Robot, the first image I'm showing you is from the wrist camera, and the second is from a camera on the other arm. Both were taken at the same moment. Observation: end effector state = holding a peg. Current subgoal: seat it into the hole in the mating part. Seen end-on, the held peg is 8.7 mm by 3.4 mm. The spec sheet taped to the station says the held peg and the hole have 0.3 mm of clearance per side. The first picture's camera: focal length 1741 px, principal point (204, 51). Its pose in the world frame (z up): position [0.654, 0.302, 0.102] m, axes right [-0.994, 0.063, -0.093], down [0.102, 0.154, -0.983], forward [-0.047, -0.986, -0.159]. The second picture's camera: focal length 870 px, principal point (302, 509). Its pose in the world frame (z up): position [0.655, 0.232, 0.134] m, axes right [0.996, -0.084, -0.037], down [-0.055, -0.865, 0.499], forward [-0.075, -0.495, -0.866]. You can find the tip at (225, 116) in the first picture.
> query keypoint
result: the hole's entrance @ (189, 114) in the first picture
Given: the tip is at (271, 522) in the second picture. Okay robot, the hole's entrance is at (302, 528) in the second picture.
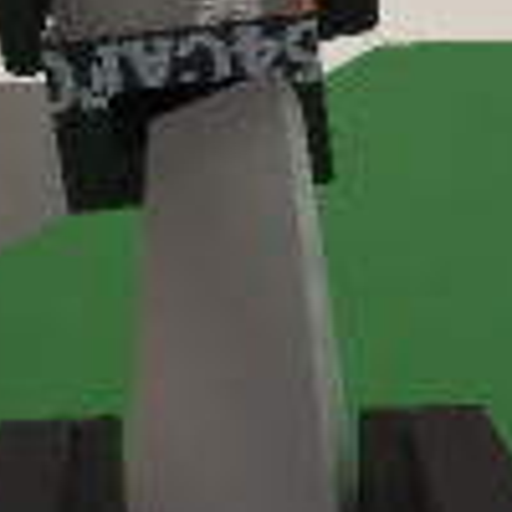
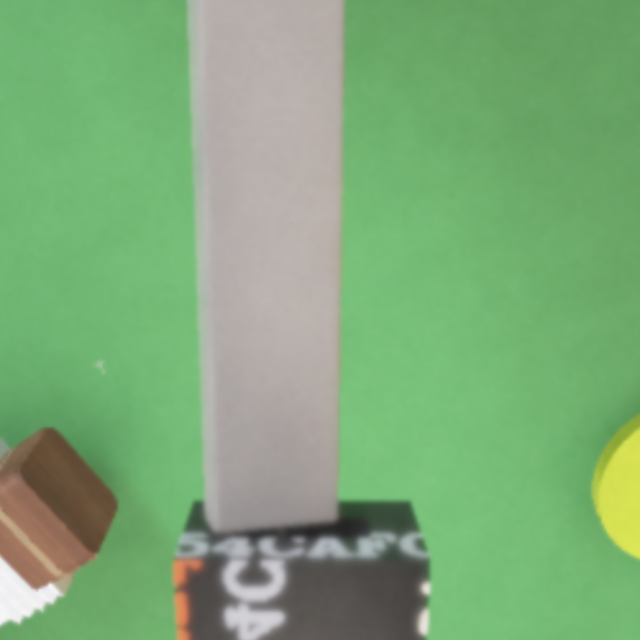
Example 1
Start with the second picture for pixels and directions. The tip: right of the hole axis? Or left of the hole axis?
Left
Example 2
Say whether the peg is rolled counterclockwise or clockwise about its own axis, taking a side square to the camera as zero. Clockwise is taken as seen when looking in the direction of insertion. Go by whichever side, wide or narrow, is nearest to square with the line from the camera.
Counterclockwise
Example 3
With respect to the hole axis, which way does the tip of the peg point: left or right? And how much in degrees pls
0°
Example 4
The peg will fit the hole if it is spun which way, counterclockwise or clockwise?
clockwise
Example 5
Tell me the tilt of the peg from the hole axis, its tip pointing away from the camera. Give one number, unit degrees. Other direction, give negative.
-3
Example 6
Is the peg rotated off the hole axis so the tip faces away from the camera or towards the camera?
Towards
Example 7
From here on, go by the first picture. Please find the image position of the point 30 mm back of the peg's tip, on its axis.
(237, 394)
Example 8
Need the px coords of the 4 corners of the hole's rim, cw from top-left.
(106, 92), (263, 72), (271, 136), (116, 155)
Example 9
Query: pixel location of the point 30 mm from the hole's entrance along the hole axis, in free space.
(183, 357)
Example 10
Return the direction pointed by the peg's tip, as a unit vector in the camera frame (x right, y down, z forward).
[-0.01, -0.37, 0.93]
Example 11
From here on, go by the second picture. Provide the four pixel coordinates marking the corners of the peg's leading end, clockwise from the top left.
(204, 521), (323, 509), (339, 524), (215, 536)
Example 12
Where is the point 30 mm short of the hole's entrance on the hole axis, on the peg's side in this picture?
(302, 38)
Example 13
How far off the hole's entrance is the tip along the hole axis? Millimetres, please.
0 mm
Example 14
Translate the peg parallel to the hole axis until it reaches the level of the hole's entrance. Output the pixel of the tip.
(271, 526)
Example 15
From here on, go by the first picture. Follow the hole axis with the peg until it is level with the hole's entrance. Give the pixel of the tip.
(224, 114)
